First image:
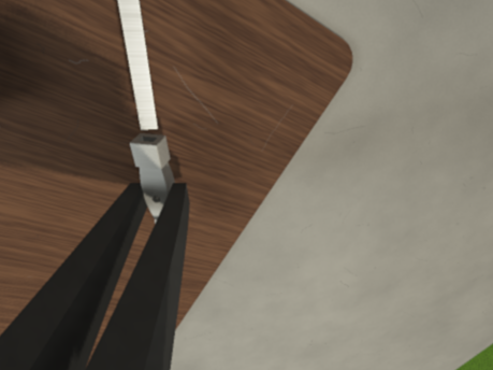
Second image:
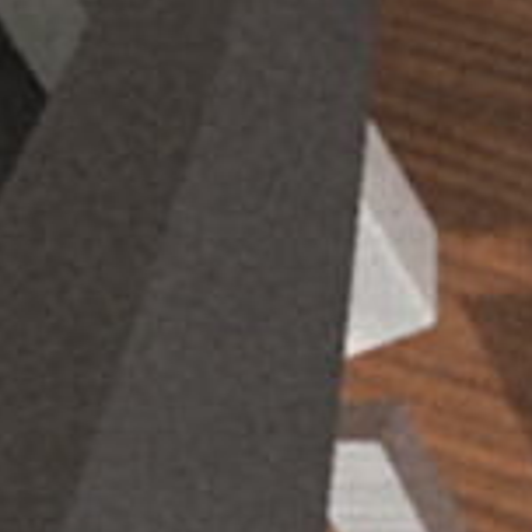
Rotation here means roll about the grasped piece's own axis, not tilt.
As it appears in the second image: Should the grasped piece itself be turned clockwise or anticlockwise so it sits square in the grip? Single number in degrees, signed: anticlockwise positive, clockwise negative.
-10.5

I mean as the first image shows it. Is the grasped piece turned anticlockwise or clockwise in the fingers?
clockwise

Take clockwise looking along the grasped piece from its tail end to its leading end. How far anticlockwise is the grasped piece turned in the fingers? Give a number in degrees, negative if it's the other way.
10.5

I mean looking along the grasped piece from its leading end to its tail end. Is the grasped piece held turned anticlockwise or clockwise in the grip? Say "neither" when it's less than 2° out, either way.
clockwise
